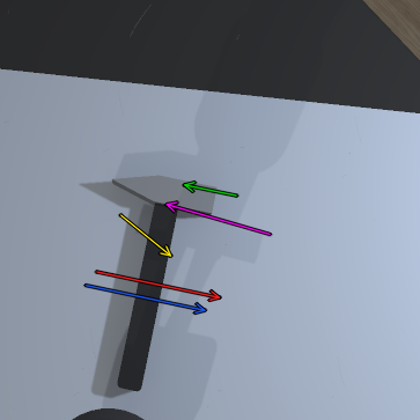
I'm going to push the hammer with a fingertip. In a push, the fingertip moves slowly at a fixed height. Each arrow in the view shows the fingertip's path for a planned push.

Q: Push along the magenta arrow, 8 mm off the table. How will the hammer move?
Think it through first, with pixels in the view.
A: The push goes from (270, 234) to (166, 204).
In the view, it goes mostly left.
The center of mass is at (170, 204).
The push's line passes through the center of mass.
Pushing left, through the center of mass, slides it with almost no turn.
Answer: It slides along with almost no turn.
